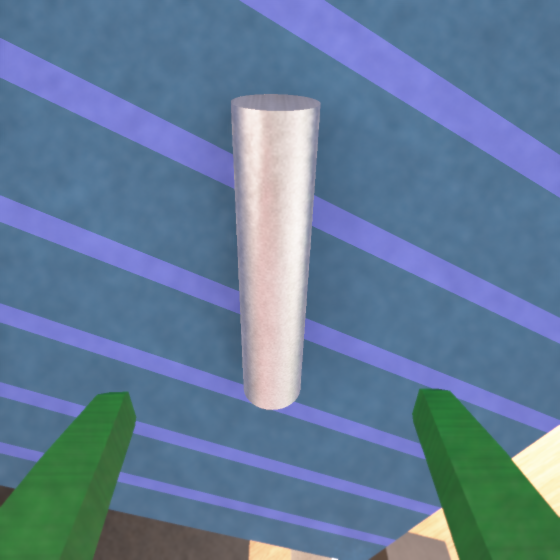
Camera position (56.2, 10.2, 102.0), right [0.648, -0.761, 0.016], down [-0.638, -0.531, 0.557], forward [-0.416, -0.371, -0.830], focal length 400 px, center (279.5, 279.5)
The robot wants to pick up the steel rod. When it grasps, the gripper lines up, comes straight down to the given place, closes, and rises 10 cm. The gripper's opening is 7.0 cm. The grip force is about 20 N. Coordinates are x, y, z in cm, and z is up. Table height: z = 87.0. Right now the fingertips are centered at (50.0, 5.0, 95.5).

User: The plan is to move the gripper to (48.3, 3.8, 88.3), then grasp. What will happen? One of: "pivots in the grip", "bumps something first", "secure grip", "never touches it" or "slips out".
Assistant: secure grip

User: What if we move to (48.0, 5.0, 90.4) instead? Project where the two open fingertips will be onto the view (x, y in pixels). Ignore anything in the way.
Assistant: (145, 319) and (332, 318)

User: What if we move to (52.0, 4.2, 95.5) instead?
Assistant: (203, 376) and (501, 373)

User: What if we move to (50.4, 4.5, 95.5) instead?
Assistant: (158, 406) and (440, 403)
